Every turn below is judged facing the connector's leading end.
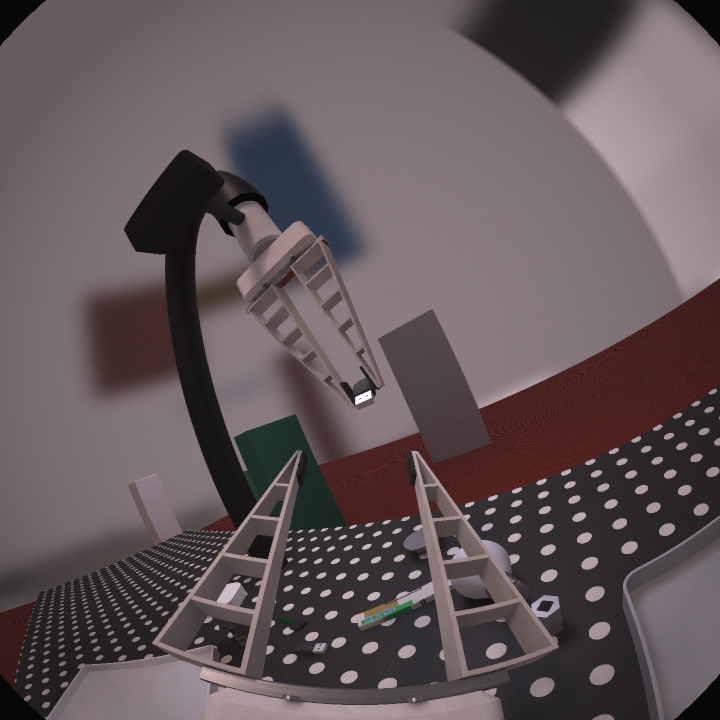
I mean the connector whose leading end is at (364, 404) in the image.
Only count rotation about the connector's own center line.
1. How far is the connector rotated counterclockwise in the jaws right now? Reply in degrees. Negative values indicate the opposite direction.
-15
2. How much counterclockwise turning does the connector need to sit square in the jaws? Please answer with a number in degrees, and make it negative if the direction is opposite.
+15
